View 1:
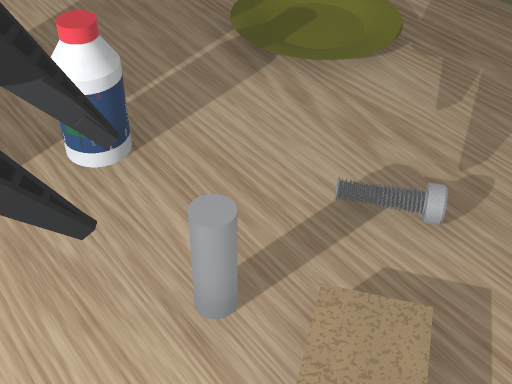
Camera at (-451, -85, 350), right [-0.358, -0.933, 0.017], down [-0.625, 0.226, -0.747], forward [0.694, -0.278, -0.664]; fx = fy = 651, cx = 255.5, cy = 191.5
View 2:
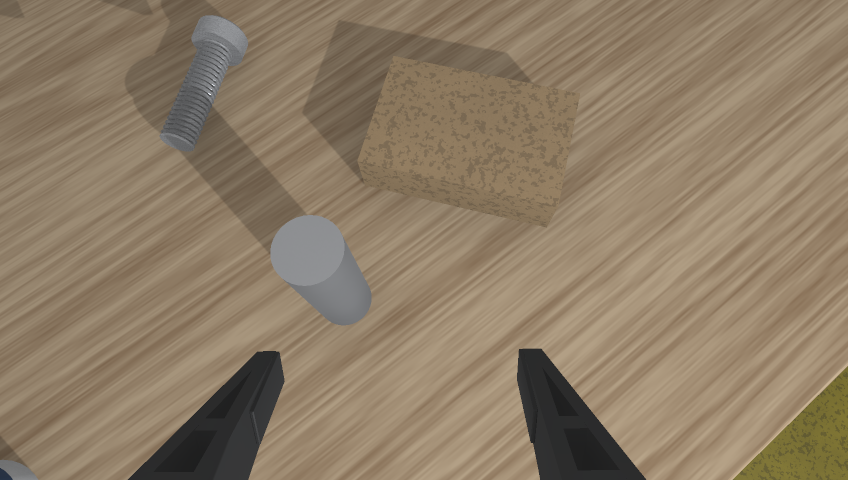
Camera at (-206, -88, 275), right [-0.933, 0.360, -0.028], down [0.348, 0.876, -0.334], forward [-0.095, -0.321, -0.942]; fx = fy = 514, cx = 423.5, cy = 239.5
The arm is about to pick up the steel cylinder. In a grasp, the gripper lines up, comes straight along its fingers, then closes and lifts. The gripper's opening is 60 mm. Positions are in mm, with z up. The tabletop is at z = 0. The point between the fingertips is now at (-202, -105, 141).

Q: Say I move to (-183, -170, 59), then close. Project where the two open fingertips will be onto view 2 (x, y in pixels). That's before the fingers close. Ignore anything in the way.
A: (253, 259) and (388, 257)

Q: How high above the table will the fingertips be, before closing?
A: 59 mm

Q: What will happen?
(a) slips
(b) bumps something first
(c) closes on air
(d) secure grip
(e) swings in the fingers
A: d
